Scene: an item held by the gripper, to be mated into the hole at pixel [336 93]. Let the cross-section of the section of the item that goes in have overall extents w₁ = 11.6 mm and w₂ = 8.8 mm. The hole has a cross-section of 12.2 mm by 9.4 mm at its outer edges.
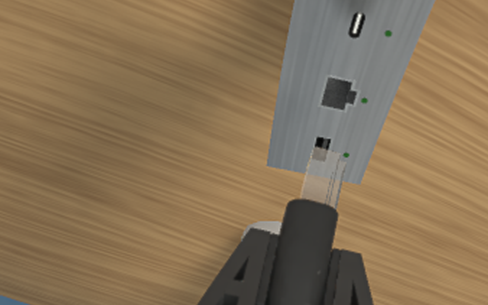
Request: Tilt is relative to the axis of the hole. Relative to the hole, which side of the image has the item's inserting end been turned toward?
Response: Right

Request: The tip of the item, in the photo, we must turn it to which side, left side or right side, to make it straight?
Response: left

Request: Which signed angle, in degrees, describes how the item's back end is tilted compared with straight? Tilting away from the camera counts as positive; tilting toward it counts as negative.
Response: +9°

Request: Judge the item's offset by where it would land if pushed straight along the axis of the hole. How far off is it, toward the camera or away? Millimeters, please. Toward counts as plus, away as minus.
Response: +10.2 mm
